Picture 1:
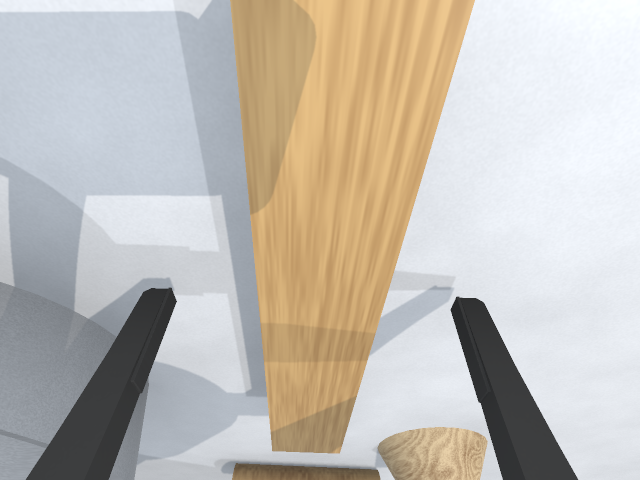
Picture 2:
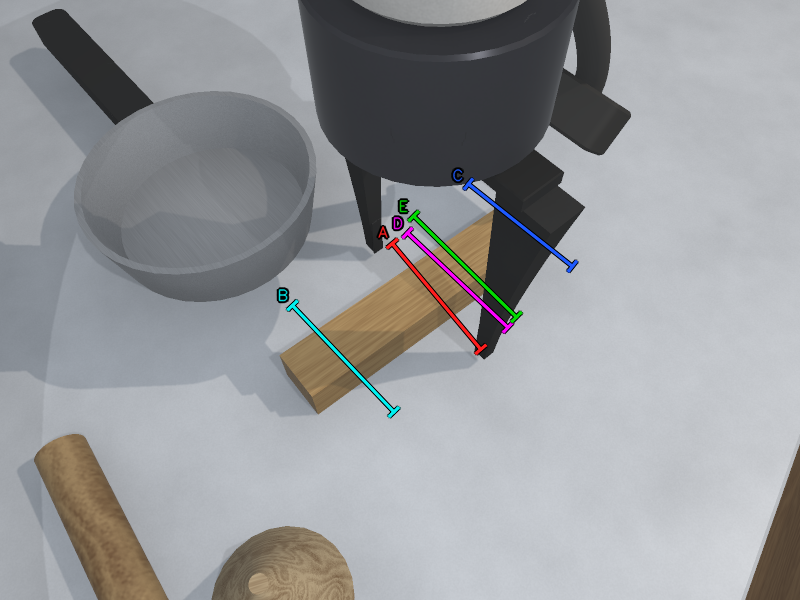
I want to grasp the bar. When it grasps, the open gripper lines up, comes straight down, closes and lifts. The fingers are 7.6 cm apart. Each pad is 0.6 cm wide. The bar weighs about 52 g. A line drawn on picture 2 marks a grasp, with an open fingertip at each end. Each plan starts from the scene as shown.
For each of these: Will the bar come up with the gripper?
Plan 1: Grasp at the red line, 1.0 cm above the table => Yes
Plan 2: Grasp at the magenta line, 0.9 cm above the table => Yes
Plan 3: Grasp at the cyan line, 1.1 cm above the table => Yes
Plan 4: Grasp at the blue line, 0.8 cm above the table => Yes
